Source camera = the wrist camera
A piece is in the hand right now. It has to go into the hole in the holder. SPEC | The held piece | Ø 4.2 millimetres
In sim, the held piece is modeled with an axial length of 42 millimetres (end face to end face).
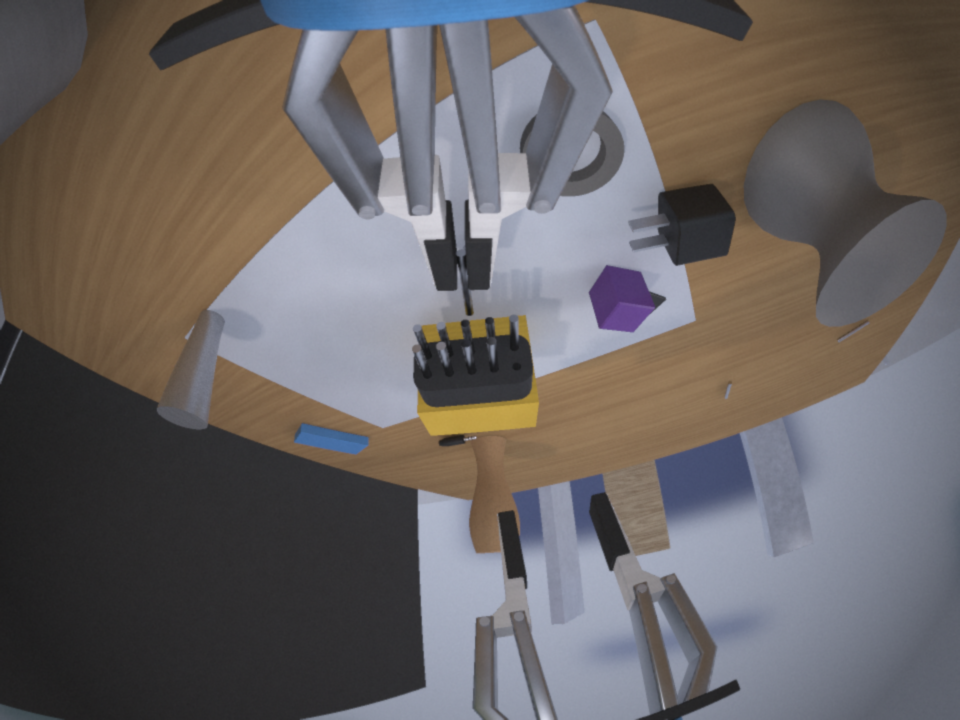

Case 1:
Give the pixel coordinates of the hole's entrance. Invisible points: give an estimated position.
(516, 366)
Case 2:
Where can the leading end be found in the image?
(469, 312)
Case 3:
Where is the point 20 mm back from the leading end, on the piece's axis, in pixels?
(465, 287)
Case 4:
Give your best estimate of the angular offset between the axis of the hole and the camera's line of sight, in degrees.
29
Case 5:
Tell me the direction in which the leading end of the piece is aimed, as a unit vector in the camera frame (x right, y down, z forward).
[0.06, 0.49, 0.87]
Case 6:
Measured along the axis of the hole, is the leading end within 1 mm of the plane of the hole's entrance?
No
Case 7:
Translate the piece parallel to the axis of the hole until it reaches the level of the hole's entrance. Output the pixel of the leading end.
(471, 324)
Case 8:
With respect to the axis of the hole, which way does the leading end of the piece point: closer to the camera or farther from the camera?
Farther
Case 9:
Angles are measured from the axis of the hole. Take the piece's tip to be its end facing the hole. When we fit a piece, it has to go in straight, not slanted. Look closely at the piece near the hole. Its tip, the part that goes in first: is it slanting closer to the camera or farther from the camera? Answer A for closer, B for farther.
B
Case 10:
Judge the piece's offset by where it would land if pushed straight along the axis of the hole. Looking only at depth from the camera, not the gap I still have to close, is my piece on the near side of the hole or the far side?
It's on the far side.
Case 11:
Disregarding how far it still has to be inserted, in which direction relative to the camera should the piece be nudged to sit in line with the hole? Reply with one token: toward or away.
toward
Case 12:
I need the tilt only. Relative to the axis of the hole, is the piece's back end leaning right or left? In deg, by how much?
1° right
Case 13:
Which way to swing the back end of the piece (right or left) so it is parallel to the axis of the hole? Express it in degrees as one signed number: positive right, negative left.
-1
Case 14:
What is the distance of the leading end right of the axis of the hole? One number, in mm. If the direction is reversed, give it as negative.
-20.2
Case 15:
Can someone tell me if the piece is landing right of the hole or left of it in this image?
It's landing left of it.
